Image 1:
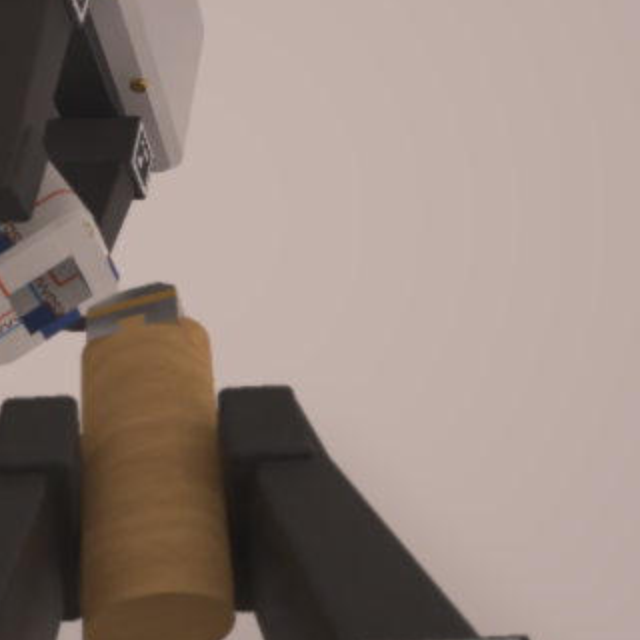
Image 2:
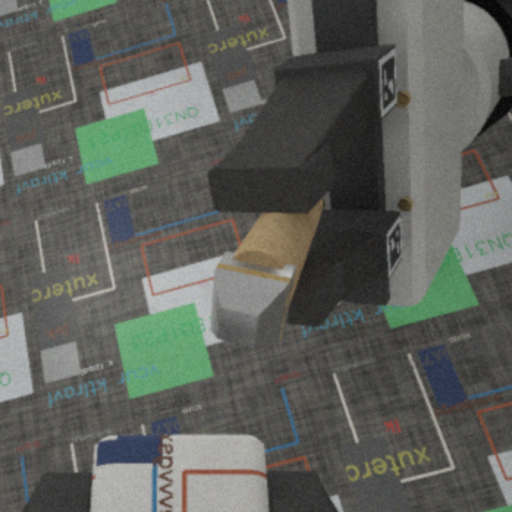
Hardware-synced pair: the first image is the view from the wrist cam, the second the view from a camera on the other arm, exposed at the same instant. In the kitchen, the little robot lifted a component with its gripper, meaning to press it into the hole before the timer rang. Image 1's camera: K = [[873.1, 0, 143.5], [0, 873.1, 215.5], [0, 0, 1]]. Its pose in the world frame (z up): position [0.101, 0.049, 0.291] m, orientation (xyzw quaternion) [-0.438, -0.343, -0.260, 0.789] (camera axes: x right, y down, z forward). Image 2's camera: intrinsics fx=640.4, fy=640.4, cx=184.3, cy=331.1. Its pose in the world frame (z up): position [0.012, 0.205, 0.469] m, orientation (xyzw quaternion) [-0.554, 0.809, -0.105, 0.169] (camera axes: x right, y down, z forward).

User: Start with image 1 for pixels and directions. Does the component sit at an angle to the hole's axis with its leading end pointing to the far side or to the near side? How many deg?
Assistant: Far side, 24 degrees

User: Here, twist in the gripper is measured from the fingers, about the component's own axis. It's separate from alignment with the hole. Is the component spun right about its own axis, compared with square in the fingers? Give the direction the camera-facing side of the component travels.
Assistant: No

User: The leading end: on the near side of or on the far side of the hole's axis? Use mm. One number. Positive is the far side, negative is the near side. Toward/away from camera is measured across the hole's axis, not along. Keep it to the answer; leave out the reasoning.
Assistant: -13.4

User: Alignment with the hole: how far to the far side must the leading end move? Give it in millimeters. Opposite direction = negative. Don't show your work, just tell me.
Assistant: 13.4

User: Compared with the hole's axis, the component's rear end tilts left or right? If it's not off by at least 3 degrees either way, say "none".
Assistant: Left

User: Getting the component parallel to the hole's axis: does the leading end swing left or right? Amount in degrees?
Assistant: Left, 21 degrees

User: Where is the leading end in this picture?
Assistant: (142, 304)

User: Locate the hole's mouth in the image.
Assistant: (51, 296)

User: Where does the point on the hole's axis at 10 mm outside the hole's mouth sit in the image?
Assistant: (72, 328)

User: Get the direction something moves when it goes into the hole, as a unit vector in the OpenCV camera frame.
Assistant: [-0.51, -0.60, 0.61]

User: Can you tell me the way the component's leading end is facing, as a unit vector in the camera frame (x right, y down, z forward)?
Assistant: [-0.03, -0.52, 0.85]

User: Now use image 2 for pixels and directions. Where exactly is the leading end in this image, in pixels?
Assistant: (237, 327)

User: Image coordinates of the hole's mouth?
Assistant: (168, 460)

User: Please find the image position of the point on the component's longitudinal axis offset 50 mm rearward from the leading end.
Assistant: (287, 228)

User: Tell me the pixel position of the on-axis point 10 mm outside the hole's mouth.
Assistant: (168, 415)

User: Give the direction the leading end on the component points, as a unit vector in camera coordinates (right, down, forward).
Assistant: [-0.33, 0.54, -0.77]

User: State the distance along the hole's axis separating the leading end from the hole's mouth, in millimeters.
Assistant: 24.2 mm

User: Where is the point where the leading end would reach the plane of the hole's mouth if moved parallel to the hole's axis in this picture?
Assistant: (243, 437)

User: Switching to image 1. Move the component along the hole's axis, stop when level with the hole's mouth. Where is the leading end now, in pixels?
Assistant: (82, 224)
